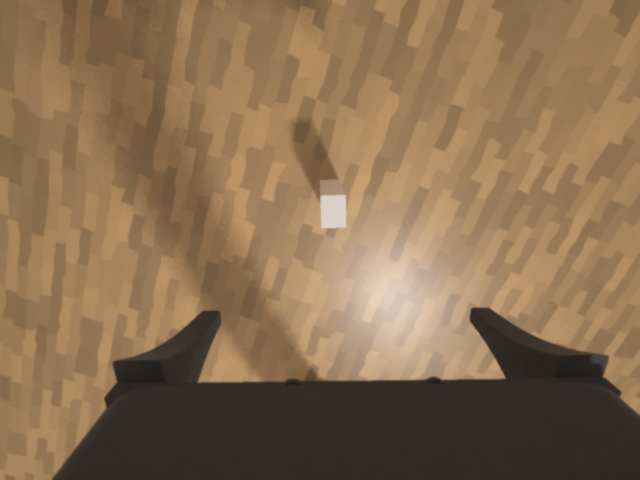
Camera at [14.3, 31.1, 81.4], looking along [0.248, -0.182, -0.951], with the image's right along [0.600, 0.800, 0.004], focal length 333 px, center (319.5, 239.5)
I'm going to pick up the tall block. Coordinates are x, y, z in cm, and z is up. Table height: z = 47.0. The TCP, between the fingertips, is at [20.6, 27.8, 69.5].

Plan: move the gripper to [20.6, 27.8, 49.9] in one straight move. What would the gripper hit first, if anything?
The tall block

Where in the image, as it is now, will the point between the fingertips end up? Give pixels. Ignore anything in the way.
[329, 209]

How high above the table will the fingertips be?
2.9 cm

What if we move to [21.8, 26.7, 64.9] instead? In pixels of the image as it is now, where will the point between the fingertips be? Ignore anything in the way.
[336, 297]

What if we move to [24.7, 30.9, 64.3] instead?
[425, 288]

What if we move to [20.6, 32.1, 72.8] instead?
[477, 293]

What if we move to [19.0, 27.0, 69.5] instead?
[305, 296]
